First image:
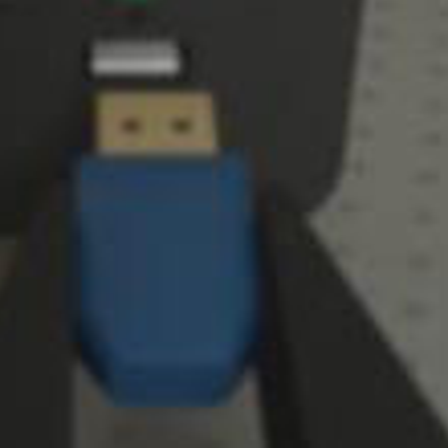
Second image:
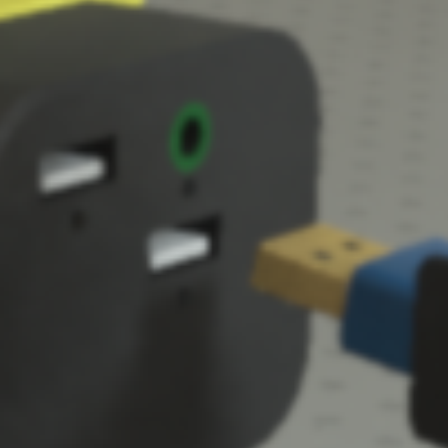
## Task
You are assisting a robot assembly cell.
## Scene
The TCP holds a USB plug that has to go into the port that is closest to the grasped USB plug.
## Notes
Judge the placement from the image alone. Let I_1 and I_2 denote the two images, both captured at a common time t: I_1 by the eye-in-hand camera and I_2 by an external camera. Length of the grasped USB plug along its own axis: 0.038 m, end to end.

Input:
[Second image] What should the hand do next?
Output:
Swing the USB plug's tail end 8 degrees toward the top of the picture and 3 degrees toward the viewer, pivoting on its tip. Shift the USB plug 1.3 mm toward the bottom of the picture and 1.3 mm toward the viewer. Then slide it straight in.
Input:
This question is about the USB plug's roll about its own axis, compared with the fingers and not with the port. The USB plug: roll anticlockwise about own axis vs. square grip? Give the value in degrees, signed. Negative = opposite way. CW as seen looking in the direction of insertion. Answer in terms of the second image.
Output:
0
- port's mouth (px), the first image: (135, 62)
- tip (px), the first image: (153, 107)
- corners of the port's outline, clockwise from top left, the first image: (80, 43), (190, 43), (188, 80), (80, 80)
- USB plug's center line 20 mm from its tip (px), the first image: (162, 240)
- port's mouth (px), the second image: (185, 246)
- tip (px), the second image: (286, 254)
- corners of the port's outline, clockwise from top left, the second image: (151, 233), (221, 212), (219, 258), (149, 280)
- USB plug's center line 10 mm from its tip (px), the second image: (369, 285)
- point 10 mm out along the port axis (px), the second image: (268, 263)
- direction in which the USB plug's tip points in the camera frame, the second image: [-0.78, -0.31, 0.54]
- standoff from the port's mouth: 11.1 mm
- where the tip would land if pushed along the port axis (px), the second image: (195, 235)
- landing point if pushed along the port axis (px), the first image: (149, 55)
